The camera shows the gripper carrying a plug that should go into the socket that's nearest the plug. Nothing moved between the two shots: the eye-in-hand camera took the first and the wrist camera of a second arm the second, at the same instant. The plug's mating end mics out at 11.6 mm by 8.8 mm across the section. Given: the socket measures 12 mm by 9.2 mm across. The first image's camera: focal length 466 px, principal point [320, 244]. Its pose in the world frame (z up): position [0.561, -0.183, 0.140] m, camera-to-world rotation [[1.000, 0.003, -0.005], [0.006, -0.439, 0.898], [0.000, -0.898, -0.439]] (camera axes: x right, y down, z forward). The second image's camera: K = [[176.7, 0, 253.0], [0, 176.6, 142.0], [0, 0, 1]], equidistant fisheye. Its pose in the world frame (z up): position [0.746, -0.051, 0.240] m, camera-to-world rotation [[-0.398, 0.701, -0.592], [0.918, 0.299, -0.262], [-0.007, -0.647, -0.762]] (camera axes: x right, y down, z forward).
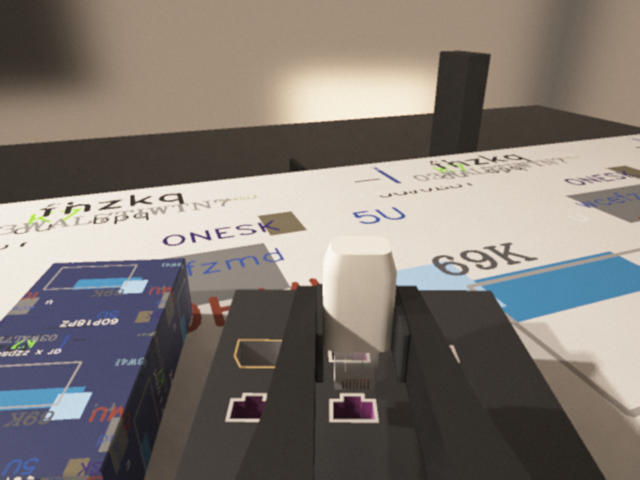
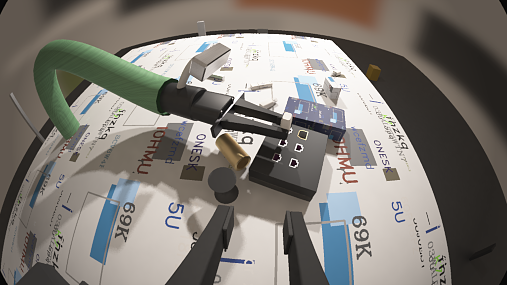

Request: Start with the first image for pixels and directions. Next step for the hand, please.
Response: It's lined up and straight, so push it straight in.
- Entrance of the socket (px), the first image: [353, 410]
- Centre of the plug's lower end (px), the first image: [354, 381]
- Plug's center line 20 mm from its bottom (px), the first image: [357, 323]
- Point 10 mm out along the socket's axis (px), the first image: [354, 384]
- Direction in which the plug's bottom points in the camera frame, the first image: [0.00, 0.90, 0.44]
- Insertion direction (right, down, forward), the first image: [0.00, 0.90, 0.44]
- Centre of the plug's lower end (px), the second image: [283, 138]
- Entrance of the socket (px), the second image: [282, 142]
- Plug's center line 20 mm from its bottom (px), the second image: [285, 128]
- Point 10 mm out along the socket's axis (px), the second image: [283, 138]
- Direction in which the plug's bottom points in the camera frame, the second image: [0.01, 0.65, 0.76]
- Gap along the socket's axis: 0.0109 m
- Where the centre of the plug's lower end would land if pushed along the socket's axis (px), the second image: [282, 142]
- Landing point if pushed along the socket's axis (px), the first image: [353, 410]
